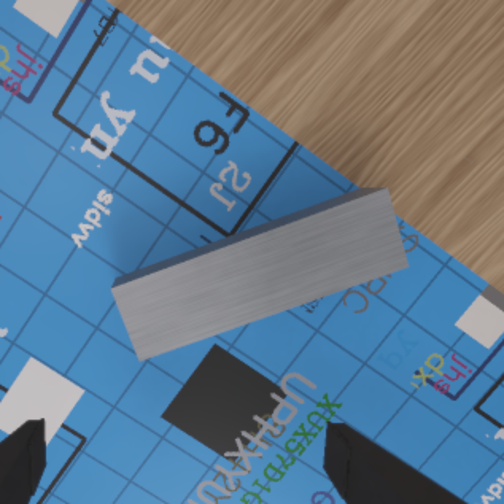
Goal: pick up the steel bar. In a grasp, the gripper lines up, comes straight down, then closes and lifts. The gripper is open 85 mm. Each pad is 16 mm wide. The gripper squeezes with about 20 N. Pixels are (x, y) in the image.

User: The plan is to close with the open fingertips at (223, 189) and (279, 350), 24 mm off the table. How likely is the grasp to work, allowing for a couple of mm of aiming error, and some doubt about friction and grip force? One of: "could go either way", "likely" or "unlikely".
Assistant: likely
